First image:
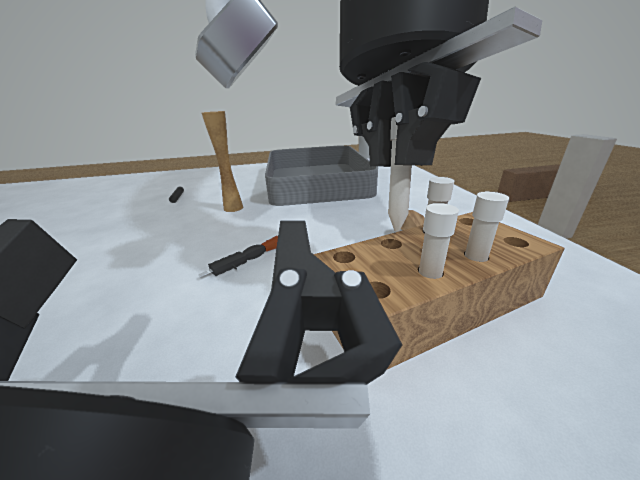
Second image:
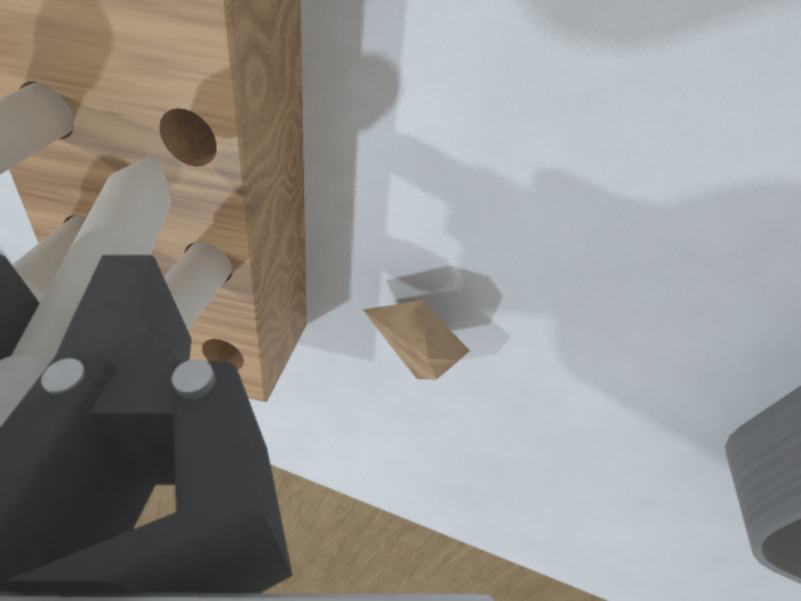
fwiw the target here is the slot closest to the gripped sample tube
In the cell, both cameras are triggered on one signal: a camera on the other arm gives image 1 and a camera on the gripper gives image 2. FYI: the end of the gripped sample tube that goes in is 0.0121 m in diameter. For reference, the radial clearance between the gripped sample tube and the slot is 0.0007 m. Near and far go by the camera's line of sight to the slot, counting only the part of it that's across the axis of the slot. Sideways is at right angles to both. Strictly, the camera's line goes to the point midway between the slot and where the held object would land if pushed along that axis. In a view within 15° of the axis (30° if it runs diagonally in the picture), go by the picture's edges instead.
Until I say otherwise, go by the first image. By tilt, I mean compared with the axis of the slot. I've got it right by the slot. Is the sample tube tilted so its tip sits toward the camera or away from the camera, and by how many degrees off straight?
Tip toward the camera, 16°

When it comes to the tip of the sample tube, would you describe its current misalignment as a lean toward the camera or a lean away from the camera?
Toward

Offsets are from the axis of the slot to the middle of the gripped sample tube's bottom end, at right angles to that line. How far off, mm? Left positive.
-3 mm

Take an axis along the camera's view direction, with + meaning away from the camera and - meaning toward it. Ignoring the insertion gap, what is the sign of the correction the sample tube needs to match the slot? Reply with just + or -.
+

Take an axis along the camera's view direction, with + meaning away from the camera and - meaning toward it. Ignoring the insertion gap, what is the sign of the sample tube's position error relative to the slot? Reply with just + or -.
-
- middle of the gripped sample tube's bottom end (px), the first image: (396, 231)
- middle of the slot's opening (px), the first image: (391, 243)
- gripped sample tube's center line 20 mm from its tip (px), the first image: (399, 198)
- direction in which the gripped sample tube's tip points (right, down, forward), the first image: [0.00, 0.97, 0.23]
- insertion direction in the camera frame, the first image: [0.04, 0.88, 0.48]
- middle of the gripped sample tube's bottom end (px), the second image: (154, 162)
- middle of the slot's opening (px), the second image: (188, 138)
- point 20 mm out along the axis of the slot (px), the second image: (136, 180)
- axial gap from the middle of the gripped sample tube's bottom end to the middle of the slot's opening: 10 mm
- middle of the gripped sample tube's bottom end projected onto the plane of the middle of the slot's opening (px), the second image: (178, 142)
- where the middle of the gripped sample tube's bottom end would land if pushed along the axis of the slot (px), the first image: (395, 244)
